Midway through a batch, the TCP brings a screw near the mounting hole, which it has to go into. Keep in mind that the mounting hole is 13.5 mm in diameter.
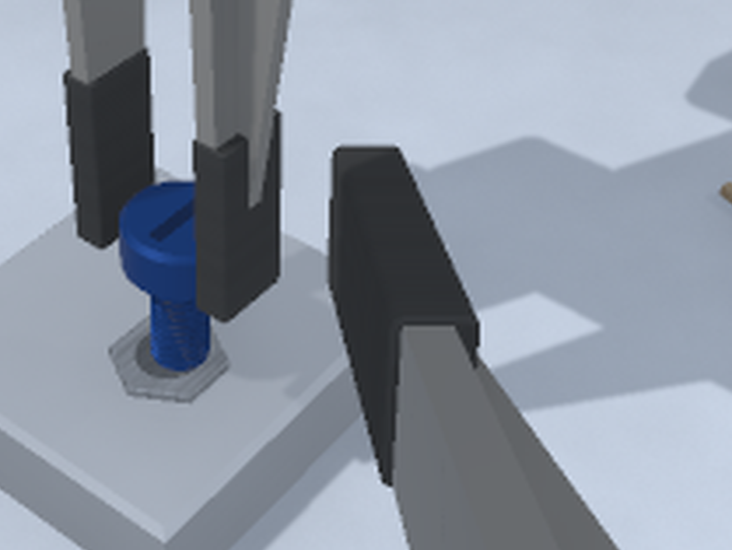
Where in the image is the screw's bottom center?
(179, 350)
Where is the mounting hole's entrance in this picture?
(168, 353)
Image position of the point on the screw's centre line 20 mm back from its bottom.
(180, 277)
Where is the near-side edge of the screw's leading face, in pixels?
(180, 372)
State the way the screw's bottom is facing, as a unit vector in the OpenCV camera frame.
[0.01, 0.77, 0.63]
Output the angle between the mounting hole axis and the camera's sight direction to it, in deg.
44
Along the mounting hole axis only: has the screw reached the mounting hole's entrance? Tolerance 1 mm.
Yes
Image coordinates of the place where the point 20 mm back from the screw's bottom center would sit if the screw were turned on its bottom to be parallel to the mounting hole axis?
(177, 275)
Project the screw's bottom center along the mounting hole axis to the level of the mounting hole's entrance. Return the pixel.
(180, 353)
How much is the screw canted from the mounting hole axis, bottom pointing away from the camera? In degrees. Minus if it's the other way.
2
